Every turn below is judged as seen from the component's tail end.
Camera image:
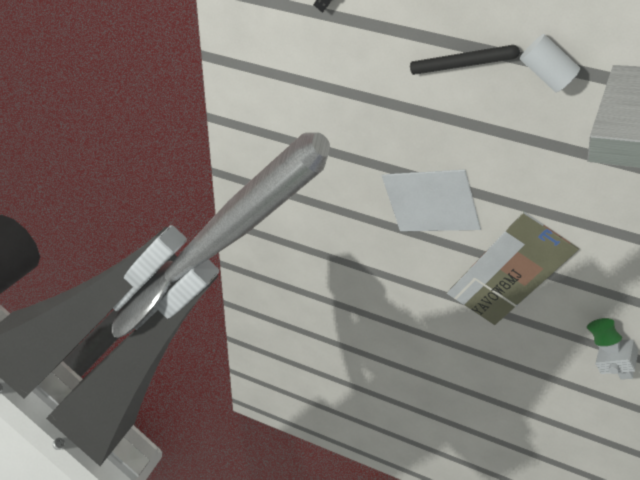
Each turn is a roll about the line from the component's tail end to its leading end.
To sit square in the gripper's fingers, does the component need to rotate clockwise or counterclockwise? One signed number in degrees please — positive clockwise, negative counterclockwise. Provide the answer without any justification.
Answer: -18
